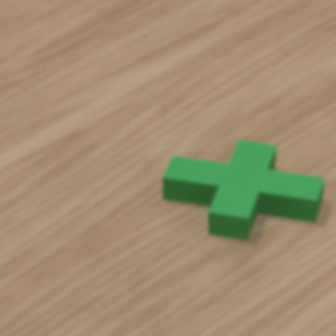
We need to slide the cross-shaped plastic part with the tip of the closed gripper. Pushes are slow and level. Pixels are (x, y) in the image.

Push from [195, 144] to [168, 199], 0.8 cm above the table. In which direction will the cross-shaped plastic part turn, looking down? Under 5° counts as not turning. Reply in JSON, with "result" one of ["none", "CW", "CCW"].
{"result": "CCW"}
